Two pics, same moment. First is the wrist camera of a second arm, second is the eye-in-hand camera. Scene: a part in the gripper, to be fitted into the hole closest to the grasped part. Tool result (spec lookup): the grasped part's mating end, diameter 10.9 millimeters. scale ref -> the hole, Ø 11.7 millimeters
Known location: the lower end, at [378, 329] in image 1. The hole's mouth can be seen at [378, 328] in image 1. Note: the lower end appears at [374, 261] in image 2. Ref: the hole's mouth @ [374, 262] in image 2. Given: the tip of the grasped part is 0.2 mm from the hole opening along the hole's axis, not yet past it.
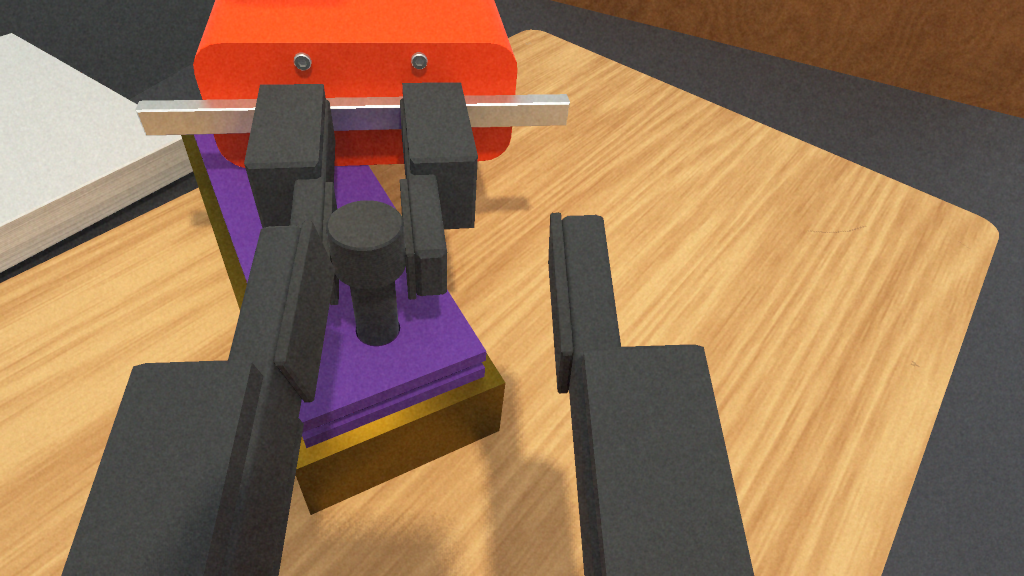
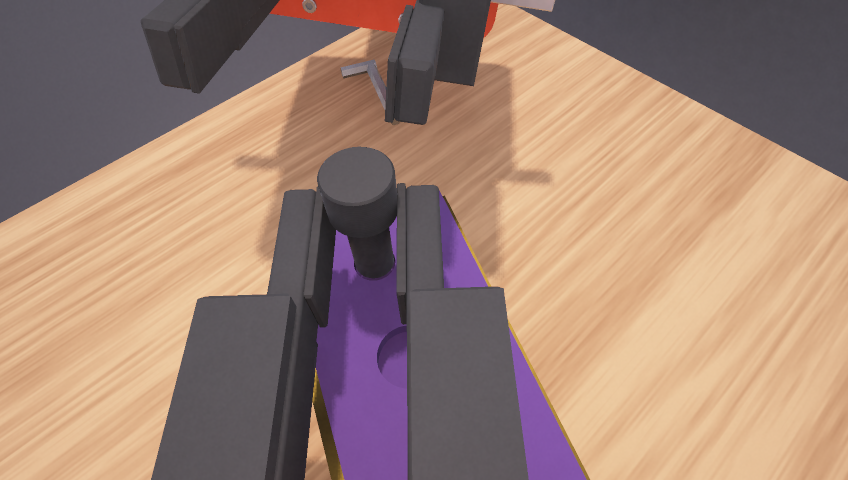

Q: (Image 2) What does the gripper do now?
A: It's lined up and straight, so guide it straight in.
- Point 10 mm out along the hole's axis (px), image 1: [375, 303]
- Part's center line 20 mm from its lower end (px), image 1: [371, 276]
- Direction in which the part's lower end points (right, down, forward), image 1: [-0.08, 0.68, 0.73]
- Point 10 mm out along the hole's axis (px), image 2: [370, 243]
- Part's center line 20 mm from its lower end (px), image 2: [365, 219]
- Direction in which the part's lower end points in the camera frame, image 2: [0.02, 0.55, 0.84]
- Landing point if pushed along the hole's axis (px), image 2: [374, 261]
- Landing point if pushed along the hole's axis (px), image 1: [378, 329]
